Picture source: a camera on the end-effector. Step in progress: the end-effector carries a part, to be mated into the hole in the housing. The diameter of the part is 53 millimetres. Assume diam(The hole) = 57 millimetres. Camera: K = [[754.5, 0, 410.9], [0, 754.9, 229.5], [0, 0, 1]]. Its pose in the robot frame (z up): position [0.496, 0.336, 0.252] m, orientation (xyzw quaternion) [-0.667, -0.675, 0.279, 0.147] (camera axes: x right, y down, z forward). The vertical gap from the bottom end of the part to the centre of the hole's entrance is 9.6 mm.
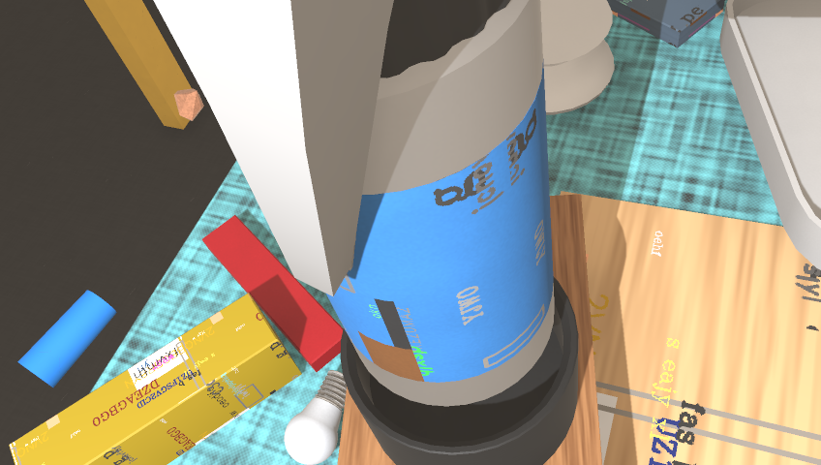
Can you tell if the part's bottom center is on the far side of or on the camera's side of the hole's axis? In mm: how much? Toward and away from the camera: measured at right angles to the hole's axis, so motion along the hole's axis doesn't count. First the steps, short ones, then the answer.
Bottom at (451, 312), hole at (456, 336)
Gap along the axis ≈ 9.6 mm
Pushed straight in, it lands at (456, 330)
Its miss has a component of 5.9 px away from the camera
Scale that way ≈ 3.28 px/mm
Offset = 5.9 / 3.28 = 1.8 mm
Final answer: far side, 1.8 mm

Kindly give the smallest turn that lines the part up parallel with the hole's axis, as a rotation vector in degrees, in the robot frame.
[0, 0, 0]

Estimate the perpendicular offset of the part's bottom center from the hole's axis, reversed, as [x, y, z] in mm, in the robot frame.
[1.9, 0.0, 0.0]

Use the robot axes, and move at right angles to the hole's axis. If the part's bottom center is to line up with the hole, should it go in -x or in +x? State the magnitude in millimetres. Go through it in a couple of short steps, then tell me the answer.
Move right ≈ -0.5 mm, along [-0.27, 0.96, 0.00]
Move away from the camera ≈ -1.8 mm, along [-0.96, -0.27, 0.00]
x: -0.5 × -0.27 + -1.8 × -0.96 = 1.9 mm
Final answer: +x, 1.9 mm
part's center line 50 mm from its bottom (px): (420, 196)
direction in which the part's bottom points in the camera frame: [0.17, 0.57, 0.80]
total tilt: 0°
